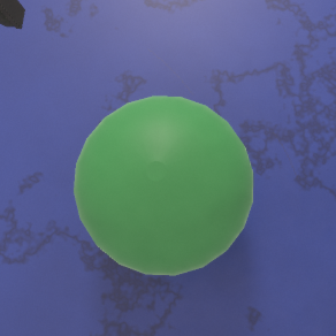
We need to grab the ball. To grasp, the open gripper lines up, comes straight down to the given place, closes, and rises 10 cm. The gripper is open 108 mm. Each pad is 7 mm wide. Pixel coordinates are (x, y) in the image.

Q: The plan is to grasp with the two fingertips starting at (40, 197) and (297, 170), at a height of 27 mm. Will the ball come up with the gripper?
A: Yes.
